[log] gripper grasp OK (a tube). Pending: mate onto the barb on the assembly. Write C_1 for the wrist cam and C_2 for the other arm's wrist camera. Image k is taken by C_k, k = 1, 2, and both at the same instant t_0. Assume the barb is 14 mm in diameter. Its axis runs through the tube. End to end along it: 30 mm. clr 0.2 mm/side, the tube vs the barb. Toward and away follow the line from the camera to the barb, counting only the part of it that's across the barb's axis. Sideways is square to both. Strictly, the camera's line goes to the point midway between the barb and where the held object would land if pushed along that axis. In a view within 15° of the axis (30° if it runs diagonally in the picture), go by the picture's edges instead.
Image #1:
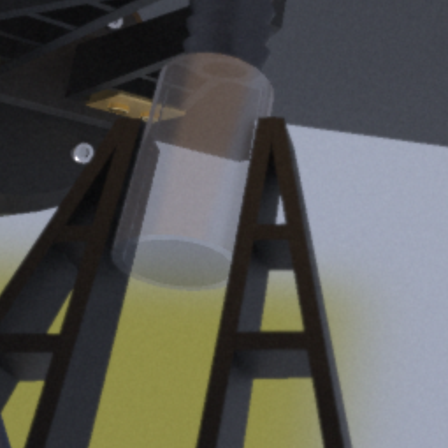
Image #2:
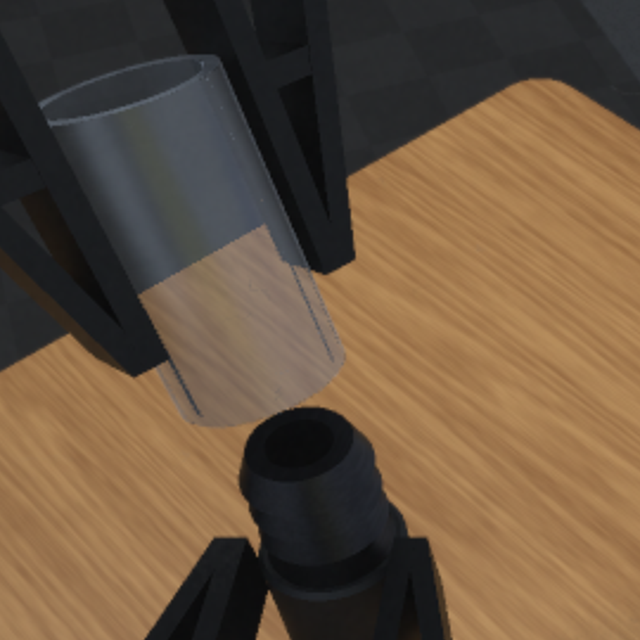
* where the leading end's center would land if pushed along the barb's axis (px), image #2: (275, 415)
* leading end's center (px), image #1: (217, 86)
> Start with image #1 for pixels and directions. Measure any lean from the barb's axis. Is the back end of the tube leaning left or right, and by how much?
Left, 4°
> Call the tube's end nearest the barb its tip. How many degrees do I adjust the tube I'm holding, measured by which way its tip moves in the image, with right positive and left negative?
-4°
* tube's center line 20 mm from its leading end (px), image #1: (192, 199)
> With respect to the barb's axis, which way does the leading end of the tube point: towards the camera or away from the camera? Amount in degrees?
16 deg away
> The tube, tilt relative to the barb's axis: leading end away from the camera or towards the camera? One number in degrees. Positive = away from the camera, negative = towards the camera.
16
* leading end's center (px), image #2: (263, 381)
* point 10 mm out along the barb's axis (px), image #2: (273, 369)
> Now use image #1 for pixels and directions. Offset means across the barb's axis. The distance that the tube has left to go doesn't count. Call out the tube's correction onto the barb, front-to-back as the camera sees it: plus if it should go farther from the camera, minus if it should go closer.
+5 mm
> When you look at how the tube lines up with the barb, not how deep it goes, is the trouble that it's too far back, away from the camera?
No
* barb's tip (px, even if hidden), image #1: (225, 70)
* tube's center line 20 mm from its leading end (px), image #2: (174, 196)
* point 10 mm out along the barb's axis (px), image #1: (218, 129)
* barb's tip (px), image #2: (299, 443)
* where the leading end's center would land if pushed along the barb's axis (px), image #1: (221, 58)
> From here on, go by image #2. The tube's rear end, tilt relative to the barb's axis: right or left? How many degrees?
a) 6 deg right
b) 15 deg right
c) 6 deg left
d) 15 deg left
c
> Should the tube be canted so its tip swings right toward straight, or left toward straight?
Left
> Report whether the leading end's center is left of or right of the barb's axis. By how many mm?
1 mm left
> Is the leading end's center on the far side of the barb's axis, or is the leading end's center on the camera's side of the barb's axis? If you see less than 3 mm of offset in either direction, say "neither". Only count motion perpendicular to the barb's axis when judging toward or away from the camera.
far side
